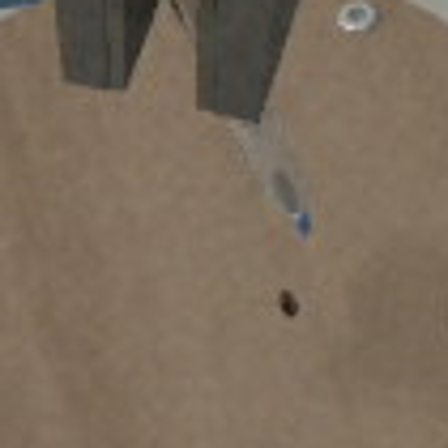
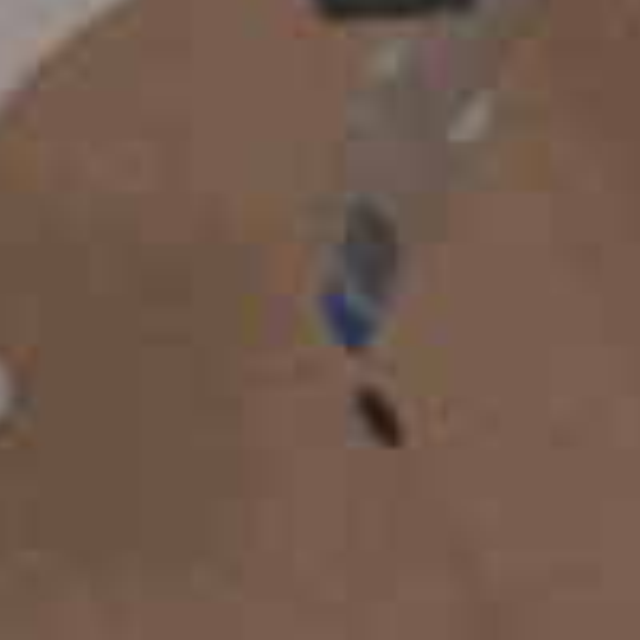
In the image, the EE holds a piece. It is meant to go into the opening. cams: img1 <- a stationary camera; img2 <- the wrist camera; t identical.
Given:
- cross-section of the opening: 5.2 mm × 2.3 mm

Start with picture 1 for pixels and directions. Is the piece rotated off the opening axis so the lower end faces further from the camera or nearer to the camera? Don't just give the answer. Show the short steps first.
If it were straight, the piece would be seen about 41° from end-on
It's seen about 39° from end-on
Its upper end leans 41 - 39 = 2° nearer to the camera, so its lower end points further from the camera
Final answer: Further

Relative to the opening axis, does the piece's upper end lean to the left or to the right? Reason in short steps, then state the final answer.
Lower end at (302, 223)
30 mm back along its center line: (234, 92)
If it were straight, that would be at (272, 71)
The difference has a component of 41.8 px to the left
At about 7.97 px/mm, that's 41.8 / 7.97 = 5.2 mm
Its upper end leans asin(5.2 / 30) = 10° that way, so its lower end points to the right
Final answer: Left

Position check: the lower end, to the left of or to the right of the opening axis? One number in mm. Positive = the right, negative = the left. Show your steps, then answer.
Lower end at (302, 223), opening at (288, 303)
Gap along the axis ≈ 15.1 mm
Pushed straight in, it lands at (317, 293)
Its miss has a component of 30.1 px to the right
Scale that way ≈ 7.36 px/mm
Offset = 30.1 / 7.36 = 4.1 mm
Final answer: 4.1
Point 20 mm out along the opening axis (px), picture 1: (268, 209)
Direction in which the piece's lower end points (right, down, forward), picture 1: [0.20, 0.65, 0.74]
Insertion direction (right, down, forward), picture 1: [0.04, 0.73, 0.68]
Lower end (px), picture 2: (343, 327)
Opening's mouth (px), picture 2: (378, 416)
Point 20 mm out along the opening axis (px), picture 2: (407, 258)
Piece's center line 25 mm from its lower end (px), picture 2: (440, 60)
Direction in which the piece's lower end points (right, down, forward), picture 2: [-0.29, 0.42, 0.86]
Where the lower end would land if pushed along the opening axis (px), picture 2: (325, 442)
